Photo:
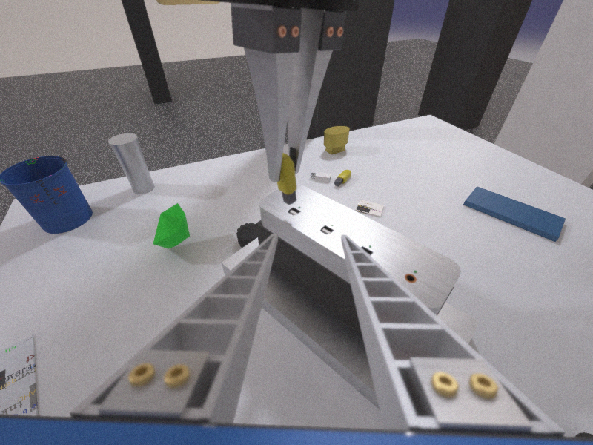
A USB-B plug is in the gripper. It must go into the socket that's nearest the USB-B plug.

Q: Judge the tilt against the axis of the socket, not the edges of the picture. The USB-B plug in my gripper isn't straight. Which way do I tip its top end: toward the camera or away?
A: Away from the camera.

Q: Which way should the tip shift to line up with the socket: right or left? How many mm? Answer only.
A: 2.9 mm right

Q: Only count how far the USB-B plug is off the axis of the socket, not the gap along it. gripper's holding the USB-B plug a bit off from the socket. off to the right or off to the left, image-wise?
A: to the left

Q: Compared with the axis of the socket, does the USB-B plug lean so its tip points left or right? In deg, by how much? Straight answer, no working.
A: 6.0° right

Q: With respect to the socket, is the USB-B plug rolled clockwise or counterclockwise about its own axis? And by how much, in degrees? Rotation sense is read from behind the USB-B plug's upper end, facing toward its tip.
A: Can't tell exactly from this view: somewhere between 15.0° clockwise and 22.0° counterclockwise. A closer look or another angle would help.

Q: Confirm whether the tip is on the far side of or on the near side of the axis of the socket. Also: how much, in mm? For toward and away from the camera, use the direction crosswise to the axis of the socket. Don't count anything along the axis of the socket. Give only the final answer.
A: 2.3 mm to the near side

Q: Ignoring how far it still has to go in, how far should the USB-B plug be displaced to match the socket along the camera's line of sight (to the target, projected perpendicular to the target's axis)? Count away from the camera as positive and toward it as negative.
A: +2.3 mm

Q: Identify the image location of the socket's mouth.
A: (293, 211)

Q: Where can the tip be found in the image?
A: (289, 201)

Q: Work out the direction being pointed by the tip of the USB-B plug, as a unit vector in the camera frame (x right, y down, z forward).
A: [0.10, 0.68, 0.73]

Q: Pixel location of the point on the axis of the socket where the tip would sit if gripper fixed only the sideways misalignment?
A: (293, 199)

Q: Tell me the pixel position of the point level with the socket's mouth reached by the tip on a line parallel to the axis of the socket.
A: (290, 213)

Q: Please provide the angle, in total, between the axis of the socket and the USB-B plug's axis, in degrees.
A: 8.5
